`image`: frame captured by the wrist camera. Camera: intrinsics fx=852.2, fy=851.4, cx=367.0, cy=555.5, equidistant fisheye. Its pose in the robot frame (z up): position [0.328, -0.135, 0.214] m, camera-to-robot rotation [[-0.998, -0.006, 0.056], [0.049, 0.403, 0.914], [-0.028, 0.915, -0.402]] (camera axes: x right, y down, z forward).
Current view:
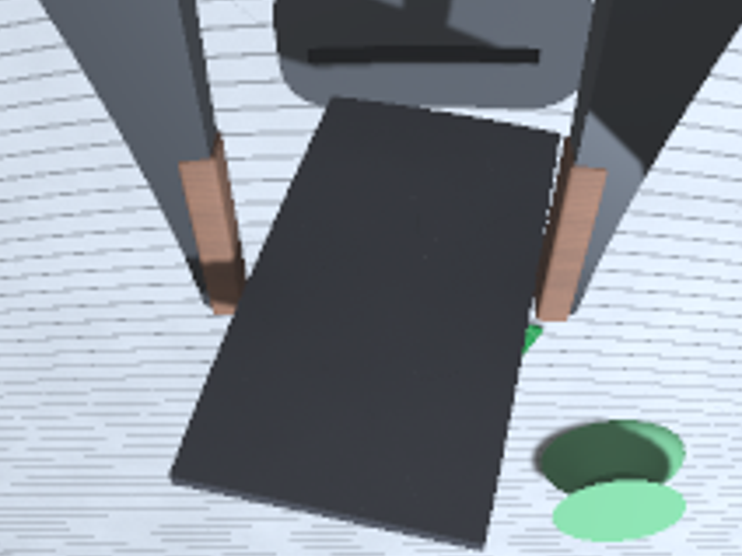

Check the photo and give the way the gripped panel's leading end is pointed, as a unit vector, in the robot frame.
[-0.21, -0.01, -0.98]
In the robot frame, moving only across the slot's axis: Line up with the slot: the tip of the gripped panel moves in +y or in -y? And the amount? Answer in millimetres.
-y, 5.8 mm
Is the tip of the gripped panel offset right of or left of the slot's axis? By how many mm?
right, 3.9 mm
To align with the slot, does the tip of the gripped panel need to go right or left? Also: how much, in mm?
left, 3.9 mm
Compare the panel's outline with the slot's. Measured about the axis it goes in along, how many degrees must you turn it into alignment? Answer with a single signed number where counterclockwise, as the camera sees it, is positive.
+2 degrees
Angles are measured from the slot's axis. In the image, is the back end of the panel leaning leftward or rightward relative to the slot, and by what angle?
Leftward, 12°
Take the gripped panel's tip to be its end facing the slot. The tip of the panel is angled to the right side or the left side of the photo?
It is angled to the right side.
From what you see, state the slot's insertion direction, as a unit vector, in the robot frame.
[0.00, 0.00, -1.00]
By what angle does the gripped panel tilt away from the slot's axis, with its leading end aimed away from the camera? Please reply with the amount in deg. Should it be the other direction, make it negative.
0
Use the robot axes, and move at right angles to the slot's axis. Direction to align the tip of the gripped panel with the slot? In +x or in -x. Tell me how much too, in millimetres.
+x, 4.1 mm
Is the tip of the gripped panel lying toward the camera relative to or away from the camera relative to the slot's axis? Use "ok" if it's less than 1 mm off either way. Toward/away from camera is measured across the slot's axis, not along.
away
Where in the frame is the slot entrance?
(424, 54)
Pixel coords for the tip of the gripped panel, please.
(445, 115)
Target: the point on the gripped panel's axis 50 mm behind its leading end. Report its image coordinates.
(392, 281)
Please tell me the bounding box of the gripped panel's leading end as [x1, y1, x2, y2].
[332, 95, 561, 141]
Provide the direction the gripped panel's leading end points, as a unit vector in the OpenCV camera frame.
[0.24, -0.90, 0.37]
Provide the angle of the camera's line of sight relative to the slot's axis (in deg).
32°
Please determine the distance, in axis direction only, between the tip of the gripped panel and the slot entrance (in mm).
16.2 mm
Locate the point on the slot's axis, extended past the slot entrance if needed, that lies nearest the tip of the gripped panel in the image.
(425, 93)
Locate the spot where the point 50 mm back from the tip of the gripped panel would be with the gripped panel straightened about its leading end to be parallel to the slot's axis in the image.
(453, 284)
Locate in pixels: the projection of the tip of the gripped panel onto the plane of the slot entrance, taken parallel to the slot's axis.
(442, 74)
